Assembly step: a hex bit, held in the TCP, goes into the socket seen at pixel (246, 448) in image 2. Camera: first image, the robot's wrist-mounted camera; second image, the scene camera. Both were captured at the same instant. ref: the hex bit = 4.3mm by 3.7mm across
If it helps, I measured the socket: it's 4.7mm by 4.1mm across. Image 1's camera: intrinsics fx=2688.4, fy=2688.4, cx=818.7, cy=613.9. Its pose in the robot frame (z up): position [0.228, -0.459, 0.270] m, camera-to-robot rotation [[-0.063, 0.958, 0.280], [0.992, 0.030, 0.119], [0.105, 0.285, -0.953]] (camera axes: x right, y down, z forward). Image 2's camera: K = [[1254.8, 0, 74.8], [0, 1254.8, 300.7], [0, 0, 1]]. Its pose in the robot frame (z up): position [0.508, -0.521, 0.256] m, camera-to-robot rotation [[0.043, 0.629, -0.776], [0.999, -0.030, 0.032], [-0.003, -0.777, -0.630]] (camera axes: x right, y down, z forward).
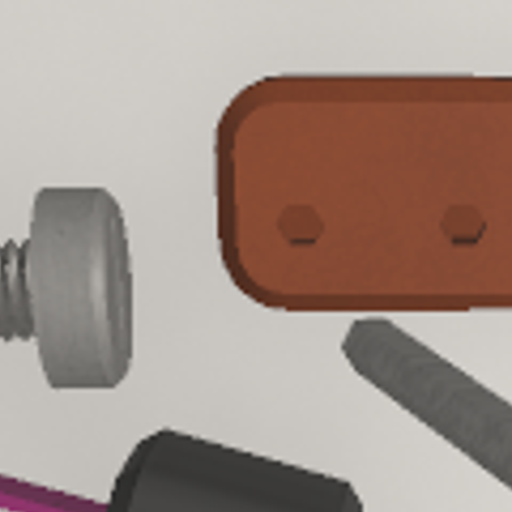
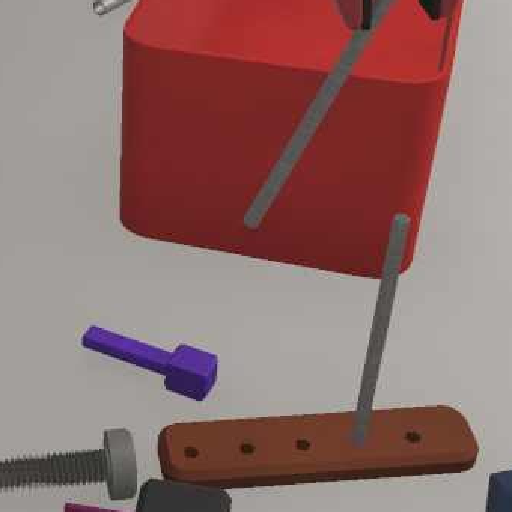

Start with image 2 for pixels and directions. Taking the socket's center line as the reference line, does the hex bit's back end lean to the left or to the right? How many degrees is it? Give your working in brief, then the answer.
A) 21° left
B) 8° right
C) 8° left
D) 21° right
Tip at (250, 223)
50 mm back along its center line: (353, 50)
If it were straight, that would be at (269, 33)
The difference has a component of 85.7 px to the right
At about 4.71 px/mm, that's 85.7 / 4.71 = 18.2 mm
Its back end leans asin(18.2 / 50) = 21° that way, so its tip points to the left
=> D

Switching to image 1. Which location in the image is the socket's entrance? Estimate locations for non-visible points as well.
(462, 225)

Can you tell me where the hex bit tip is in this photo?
(368, 343)

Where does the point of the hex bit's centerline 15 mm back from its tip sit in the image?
(441, 395)

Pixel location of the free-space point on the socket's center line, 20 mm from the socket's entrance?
(458, 257)

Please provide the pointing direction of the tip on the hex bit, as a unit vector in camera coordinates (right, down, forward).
[-0.46, -0.31, 0.83]

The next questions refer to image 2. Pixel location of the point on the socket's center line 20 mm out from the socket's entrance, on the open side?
(253, 395)

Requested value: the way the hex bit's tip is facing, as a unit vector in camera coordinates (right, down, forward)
[-0.36, 0.71, 0.60]

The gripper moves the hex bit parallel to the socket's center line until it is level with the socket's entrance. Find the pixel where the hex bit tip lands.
(227, 443)

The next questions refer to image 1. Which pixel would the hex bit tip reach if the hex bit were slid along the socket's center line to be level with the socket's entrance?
(410, 198)
